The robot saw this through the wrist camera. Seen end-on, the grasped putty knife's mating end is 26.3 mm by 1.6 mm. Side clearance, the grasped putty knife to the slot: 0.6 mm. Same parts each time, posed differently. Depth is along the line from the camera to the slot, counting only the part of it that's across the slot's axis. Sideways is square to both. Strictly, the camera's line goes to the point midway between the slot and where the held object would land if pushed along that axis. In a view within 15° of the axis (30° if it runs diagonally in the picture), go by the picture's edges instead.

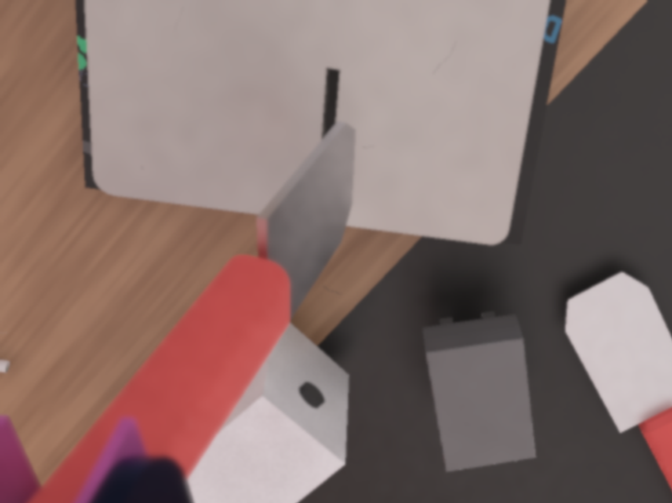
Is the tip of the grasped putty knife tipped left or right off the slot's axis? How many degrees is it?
right, 17 degrees

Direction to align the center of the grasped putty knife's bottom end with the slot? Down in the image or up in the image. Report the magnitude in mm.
up, 5 mm

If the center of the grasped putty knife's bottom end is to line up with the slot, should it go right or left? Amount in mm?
left, 5 mm

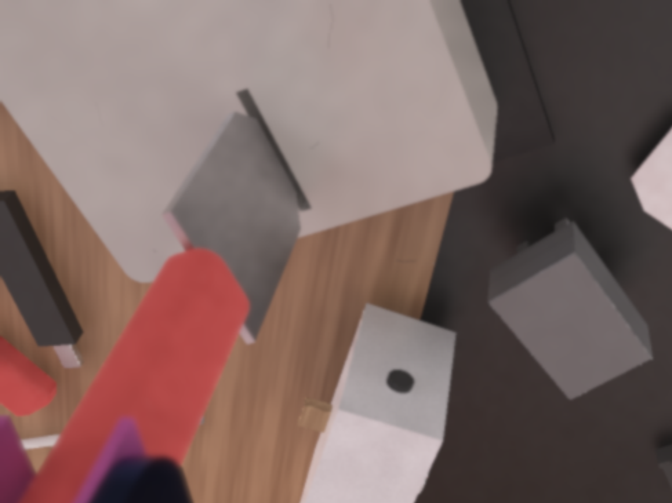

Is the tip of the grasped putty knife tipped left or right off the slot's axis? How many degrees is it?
0 degrees

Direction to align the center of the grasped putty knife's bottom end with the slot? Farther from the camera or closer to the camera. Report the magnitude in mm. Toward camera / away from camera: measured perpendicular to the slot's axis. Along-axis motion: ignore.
0 mm

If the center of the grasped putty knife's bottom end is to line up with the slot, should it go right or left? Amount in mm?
0 mm

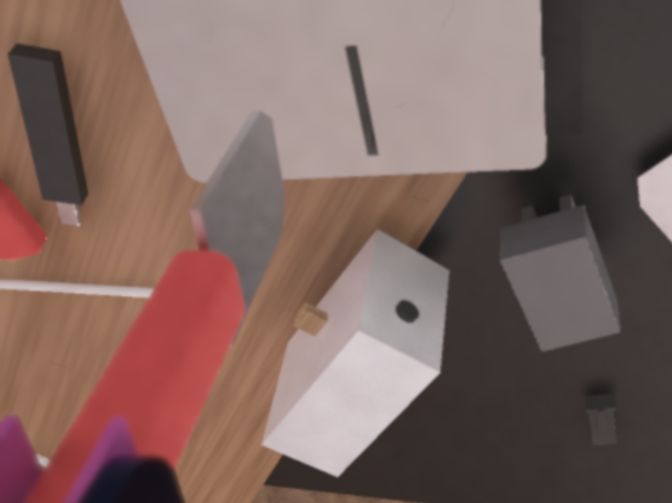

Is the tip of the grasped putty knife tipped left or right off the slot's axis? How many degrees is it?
right, 4 degrees

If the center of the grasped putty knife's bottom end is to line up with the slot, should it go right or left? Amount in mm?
right, 14 mm

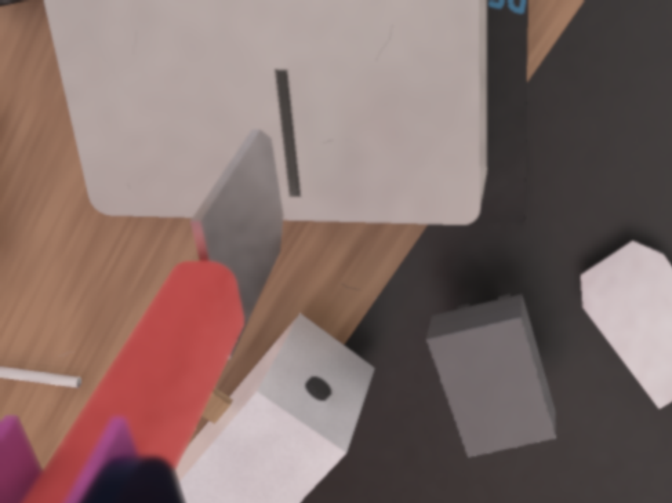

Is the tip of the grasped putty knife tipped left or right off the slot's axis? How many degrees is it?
0 degrees

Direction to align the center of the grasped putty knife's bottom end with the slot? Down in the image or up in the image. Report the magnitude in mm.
up, 6 mm

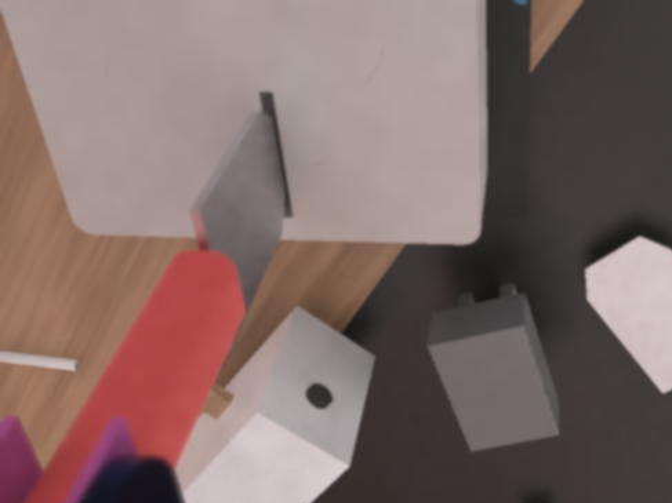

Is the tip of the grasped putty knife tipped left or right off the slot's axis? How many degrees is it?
0 degrees

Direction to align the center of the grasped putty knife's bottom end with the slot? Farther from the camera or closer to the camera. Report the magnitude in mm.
0 mm

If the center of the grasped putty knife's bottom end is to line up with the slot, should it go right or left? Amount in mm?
0 mm

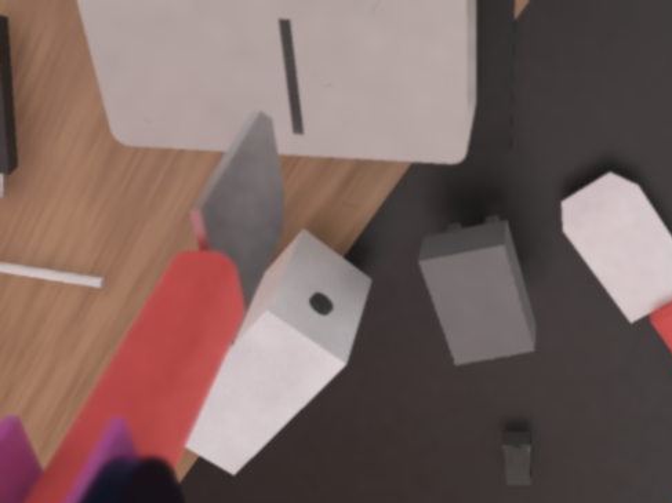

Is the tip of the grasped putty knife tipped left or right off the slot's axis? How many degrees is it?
left, 1 degree

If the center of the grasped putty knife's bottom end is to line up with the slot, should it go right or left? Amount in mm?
left, 6 mm

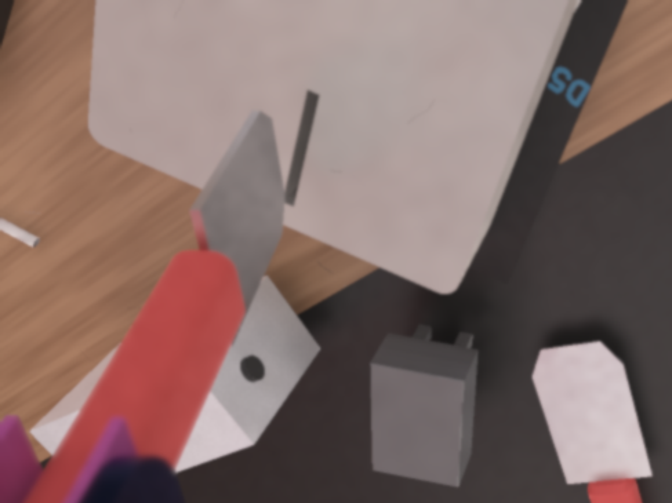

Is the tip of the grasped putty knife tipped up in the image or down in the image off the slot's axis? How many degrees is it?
up, 9 degrees

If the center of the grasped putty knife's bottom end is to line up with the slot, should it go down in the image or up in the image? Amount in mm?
down, 2 mm

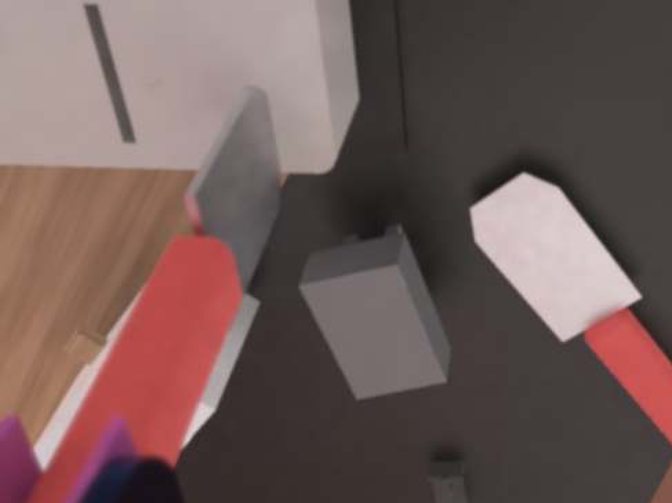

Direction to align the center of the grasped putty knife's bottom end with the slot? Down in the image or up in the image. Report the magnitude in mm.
up, 11 mm

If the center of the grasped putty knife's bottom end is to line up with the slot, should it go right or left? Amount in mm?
left, 30 mm
